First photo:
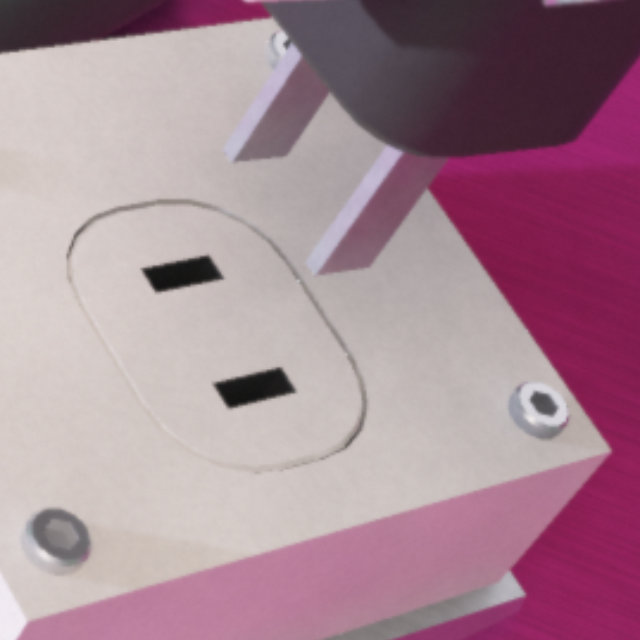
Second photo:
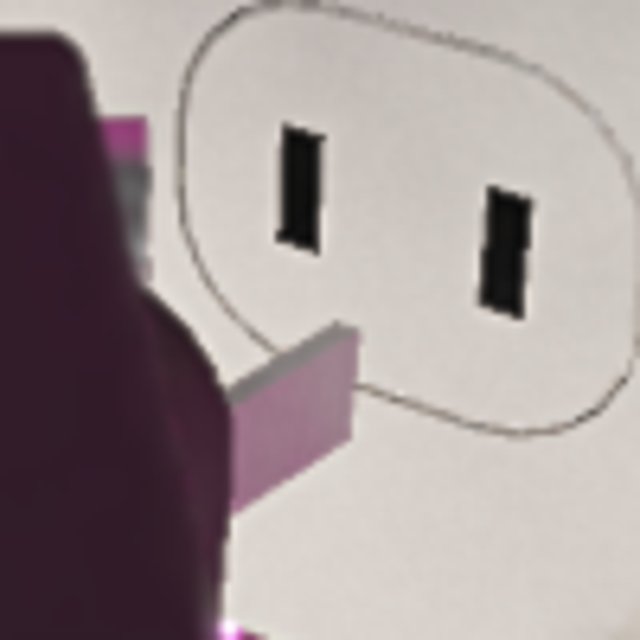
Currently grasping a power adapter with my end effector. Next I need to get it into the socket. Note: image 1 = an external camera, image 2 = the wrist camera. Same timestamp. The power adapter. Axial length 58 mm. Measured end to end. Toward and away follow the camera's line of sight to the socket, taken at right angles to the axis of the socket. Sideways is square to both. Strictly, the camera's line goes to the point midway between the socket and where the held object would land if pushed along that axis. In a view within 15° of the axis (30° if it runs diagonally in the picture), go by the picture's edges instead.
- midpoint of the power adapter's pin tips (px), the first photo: (293, 211)
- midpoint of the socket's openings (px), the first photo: (218, 330)
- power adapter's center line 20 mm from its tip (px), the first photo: (415, 34)
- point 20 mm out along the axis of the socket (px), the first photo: (316, 178)
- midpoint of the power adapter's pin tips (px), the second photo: (242, 341)
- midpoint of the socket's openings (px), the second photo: (400, 221)
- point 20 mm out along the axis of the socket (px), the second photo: (199, 385)
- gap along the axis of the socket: 15.5 mm
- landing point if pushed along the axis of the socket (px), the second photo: (396, 216)
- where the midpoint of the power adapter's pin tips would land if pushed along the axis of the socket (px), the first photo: (219, 327)
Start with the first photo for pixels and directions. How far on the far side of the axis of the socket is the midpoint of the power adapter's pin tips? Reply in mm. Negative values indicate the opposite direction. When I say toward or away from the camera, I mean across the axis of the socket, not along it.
0.3
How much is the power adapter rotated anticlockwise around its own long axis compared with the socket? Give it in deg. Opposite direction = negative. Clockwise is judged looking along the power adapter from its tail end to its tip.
1
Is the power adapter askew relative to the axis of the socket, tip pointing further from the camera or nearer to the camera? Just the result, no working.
nearer
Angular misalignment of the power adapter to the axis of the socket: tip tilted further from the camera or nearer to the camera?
nearer
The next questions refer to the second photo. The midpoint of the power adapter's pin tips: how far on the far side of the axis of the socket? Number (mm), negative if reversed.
0.0
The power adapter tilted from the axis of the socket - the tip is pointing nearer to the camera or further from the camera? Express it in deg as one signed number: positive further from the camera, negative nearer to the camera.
3
